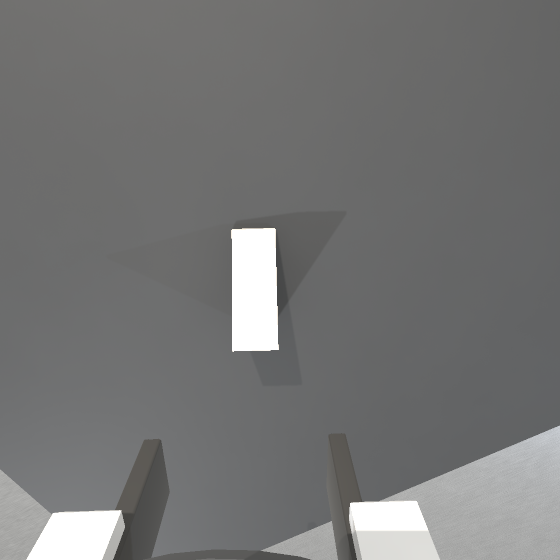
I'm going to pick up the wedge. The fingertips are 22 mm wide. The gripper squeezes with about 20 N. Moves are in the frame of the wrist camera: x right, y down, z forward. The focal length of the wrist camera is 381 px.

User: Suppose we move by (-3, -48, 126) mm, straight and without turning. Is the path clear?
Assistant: Yes.

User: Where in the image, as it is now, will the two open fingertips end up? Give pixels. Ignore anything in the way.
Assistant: (220, 294) and (298, 292)

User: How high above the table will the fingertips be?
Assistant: 14 mm
